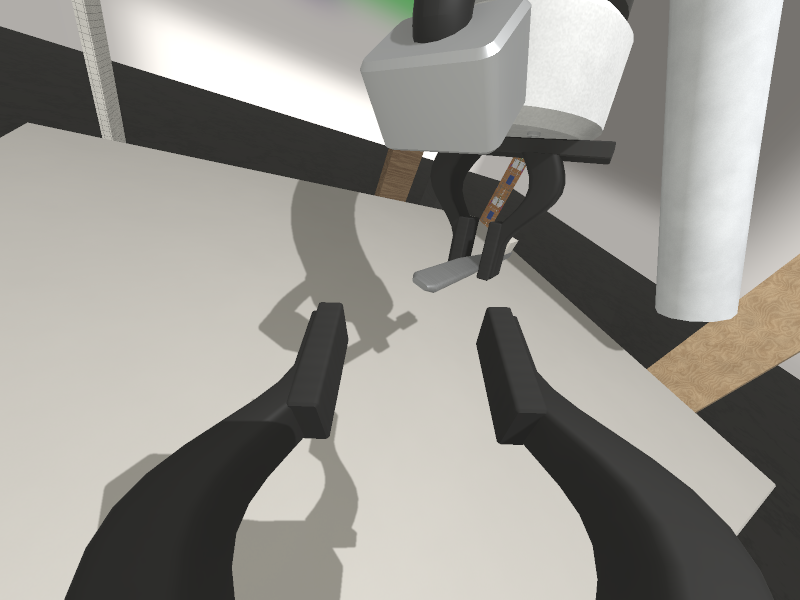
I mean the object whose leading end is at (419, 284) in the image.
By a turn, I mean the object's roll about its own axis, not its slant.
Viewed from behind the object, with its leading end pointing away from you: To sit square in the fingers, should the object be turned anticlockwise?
No
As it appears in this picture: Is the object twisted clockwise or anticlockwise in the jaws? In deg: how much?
Clockwise, 19°
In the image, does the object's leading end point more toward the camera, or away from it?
Toward
